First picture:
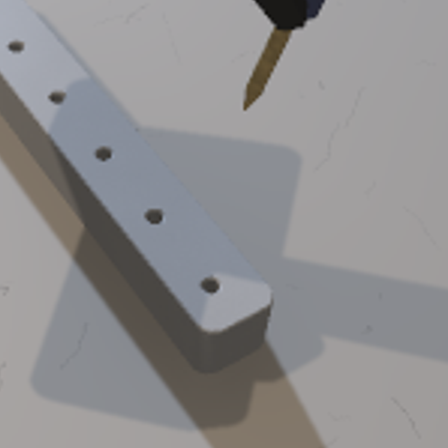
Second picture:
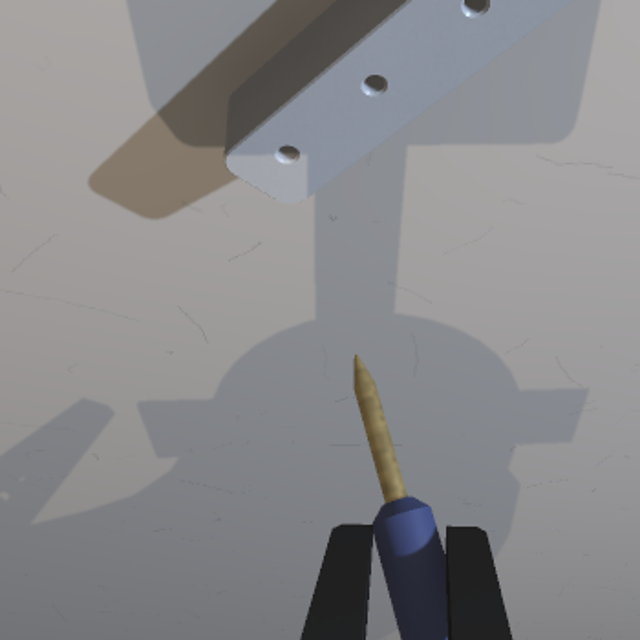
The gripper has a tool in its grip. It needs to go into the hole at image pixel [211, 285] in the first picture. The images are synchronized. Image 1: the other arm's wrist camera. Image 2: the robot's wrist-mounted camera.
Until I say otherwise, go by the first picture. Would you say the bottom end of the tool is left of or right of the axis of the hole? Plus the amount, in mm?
1.7 mm right
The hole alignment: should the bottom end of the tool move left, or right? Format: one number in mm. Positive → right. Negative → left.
-1.7
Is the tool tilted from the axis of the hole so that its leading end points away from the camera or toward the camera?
Toward
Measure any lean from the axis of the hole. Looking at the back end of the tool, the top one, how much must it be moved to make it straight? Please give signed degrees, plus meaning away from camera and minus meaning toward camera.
-11°
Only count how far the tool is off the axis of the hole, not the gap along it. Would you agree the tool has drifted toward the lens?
No
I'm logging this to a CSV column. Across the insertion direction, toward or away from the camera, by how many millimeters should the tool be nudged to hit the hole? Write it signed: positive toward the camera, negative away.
9.6
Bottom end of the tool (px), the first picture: x=244, y=110
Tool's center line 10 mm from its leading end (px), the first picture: x=265, y=66
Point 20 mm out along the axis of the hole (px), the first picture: x=219, y=223
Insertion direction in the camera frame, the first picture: [-0.04, 0.64, 0.77]
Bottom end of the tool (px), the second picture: x=355, y=354
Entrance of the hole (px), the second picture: x=287, y=154
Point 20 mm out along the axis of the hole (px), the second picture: x=287, y=241
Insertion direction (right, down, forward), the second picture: [-0.11, -0.76, 0.64]
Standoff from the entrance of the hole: 41.3 mm
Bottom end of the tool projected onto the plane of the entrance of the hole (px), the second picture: x=342, y=157
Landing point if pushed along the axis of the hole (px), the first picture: x=224, y=250
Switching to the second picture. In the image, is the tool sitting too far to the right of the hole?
Yes
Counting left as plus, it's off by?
-9.7 mm
